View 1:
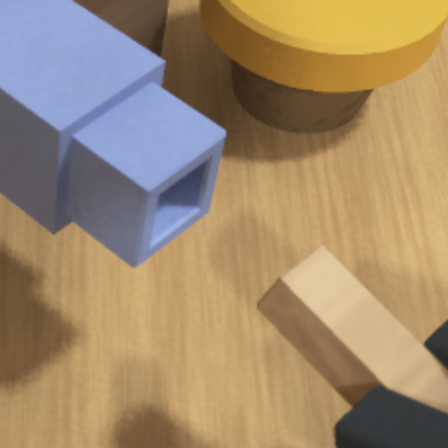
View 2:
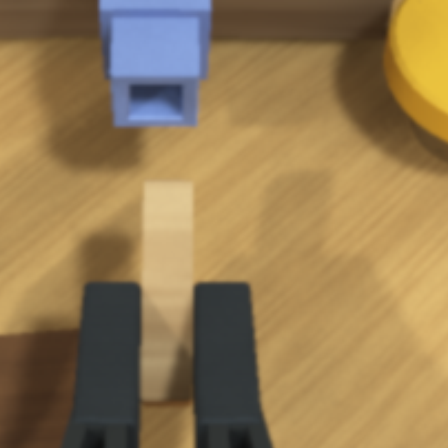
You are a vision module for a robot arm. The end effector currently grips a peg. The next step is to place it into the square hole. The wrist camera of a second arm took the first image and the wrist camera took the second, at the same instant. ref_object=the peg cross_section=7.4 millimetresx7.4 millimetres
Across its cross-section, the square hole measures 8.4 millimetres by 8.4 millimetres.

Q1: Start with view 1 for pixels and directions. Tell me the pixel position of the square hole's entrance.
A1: (180, 202)
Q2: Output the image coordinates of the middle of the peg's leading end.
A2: (286, 274)
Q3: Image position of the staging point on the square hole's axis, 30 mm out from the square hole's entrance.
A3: (389, 352)
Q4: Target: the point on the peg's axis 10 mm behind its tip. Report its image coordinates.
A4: (348, 337)
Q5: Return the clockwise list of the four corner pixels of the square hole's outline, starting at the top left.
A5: (161, 195), (209, 160), (199, 209), (153, 244)
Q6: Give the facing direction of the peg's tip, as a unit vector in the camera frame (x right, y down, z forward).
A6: [-0.65, -0.73, 0.22]
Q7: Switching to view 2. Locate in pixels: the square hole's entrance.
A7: (155, 102)
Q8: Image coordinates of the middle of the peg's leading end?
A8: (168, 187)
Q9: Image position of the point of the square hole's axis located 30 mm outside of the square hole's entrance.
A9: (153, 266)
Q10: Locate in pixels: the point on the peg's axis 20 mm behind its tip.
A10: (167, 315)
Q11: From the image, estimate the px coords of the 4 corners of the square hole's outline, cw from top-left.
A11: (128, 85), (181, 85), (181, 118), (129, 118)
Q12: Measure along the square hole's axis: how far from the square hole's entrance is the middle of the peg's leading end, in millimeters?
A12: 15 mm
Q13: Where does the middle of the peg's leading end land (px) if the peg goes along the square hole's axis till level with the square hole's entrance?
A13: (168, 110)
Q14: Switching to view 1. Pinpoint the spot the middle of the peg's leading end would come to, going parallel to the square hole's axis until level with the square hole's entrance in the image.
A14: (190, 205)
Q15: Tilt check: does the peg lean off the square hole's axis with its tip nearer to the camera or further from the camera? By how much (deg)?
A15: 12° nearer
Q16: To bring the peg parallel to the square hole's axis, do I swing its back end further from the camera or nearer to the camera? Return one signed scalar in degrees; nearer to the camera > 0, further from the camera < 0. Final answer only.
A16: 12
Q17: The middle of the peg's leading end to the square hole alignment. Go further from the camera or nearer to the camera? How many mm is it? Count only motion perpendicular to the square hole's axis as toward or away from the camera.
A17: 3 mm nearer
